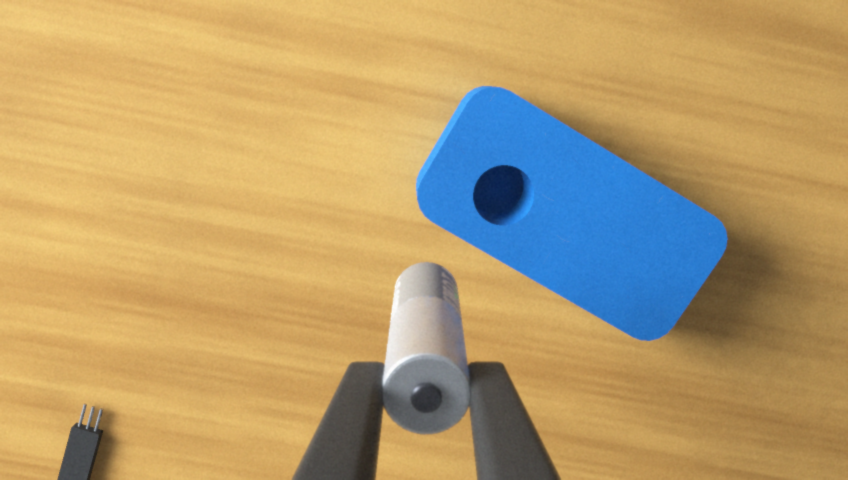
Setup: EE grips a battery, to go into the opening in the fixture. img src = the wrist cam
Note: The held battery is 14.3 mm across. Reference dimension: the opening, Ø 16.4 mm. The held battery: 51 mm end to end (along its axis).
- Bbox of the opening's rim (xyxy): [473, 165, 533, 225]
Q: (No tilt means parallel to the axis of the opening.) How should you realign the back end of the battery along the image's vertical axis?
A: Tilt it up
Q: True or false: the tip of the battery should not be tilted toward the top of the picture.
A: True
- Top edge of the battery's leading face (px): (426, 261)
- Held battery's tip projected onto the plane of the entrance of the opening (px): (422, 255)
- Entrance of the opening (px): (503, 195)
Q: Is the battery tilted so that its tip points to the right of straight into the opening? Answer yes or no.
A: yes
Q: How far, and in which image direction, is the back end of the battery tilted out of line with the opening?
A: 2° to the left
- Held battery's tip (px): (426, 291)
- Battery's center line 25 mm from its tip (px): (426, 334)
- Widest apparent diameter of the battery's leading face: 63 px
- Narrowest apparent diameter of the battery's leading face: 59 px
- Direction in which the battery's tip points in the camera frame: [0.00, -0.26, 0.97]
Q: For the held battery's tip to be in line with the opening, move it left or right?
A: Right
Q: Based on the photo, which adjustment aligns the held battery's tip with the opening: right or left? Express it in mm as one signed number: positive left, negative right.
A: -21.6
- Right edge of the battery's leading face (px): (457, 291)
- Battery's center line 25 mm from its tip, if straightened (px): (430, 329)
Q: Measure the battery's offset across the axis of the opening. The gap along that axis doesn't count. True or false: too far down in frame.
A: True
